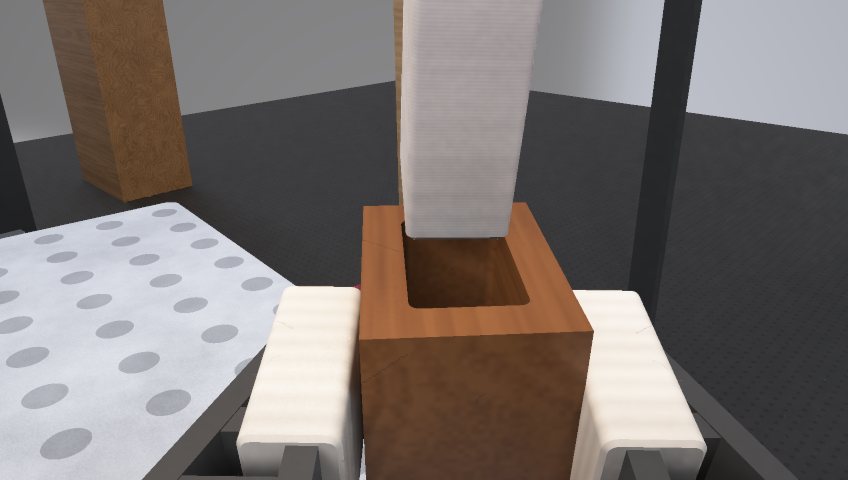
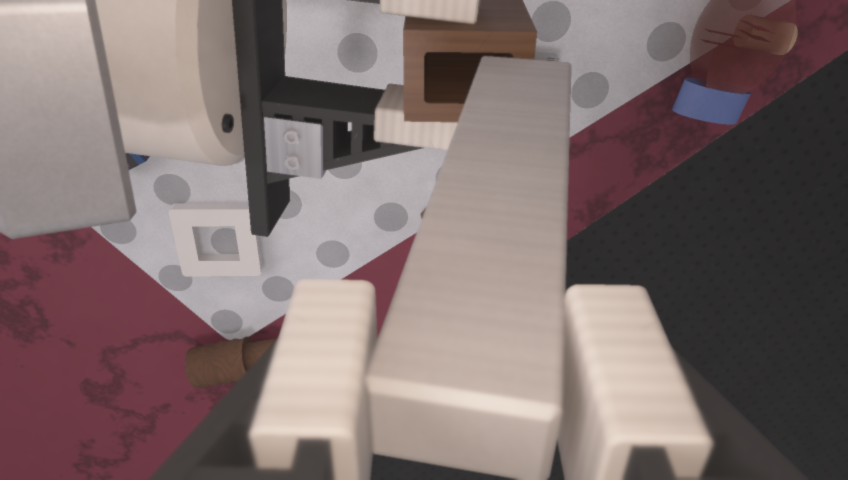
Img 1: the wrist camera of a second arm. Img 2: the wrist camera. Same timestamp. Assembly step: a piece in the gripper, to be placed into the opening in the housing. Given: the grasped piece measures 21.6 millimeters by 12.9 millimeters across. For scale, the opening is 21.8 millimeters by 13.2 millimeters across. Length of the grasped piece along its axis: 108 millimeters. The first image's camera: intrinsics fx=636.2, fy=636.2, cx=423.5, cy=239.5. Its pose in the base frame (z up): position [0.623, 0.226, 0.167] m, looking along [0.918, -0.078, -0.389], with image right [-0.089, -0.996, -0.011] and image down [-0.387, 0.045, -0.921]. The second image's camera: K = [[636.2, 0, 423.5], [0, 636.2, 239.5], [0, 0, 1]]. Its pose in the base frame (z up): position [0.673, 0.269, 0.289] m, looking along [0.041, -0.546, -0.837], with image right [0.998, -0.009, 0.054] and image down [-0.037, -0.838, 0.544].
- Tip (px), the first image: [448, 197]
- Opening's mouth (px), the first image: [458, 257]
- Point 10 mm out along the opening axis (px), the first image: [461, 180]
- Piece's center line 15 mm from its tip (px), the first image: [456, 97]
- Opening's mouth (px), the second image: [467, 78]
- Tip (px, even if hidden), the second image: [523, 83]
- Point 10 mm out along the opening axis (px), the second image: [469, 93]
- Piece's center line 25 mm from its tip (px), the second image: [515, 125]
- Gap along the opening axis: 2 mm
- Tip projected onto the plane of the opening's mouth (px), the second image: [523, 80]
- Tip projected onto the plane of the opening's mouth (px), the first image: [448, 210]
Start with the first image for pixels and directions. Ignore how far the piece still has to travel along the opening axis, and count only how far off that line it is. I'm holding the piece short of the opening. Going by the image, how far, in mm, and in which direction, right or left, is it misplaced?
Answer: 1 mm, left
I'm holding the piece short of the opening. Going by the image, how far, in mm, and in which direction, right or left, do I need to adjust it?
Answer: 1 mm, right
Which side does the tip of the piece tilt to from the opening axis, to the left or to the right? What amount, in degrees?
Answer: 2.6° left
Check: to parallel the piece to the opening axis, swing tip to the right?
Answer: Yes
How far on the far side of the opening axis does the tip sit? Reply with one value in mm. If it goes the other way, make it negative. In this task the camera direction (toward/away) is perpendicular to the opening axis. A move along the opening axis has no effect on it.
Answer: 14
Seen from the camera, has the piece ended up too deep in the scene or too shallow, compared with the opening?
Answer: Too deep
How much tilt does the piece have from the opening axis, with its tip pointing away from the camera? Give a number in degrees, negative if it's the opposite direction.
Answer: 9.9
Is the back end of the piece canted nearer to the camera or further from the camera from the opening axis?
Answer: Nearer
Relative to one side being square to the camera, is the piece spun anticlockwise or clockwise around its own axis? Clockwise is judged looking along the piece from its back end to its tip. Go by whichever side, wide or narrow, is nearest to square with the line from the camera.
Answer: Anticlockwise
